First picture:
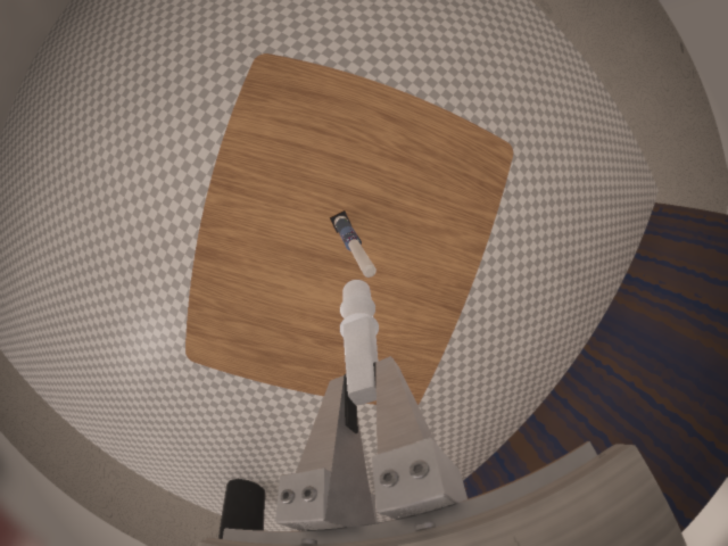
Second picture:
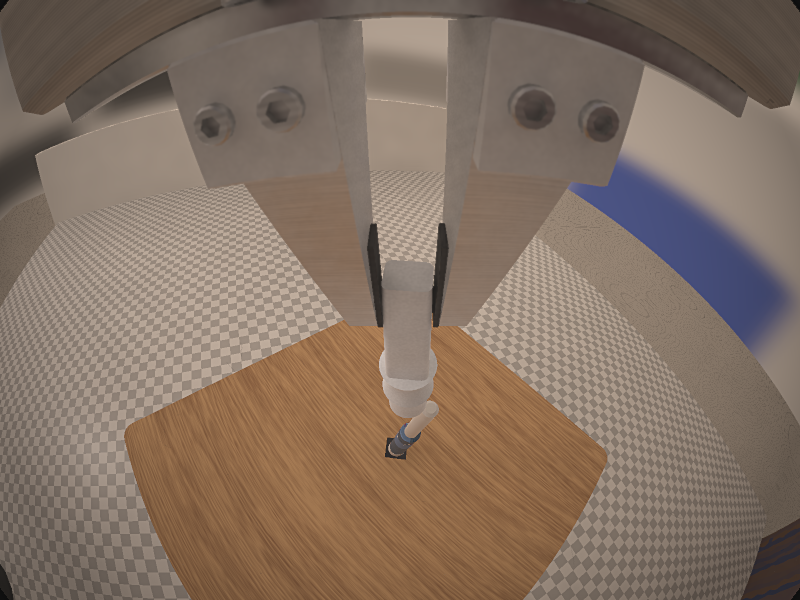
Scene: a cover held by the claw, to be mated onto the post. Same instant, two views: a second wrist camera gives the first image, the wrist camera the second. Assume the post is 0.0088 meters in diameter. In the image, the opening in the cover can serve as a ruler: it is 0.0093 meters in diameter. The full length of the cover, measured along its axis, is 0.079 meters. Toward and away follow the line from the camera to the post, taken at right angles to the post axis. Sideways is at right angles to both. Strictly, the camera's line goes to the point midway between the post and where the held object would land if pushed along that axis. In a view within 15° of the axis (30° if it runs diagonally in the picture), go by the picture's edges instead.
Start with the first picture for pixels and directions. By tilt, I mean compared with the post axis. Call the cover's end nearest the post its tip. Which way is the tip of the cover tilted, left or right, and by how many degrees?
Right, 9.5 degrees
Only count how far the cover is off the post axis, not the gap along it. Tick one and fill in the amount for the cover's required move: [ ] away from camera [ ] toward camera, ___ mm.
Toward camera, 1.6 mm
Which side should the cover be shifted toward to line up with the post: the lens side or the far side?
the lens side
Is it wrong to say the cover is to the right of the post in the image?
Yes
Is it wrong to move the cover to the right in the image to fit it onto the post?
No
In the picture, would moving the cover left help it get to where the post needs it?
No
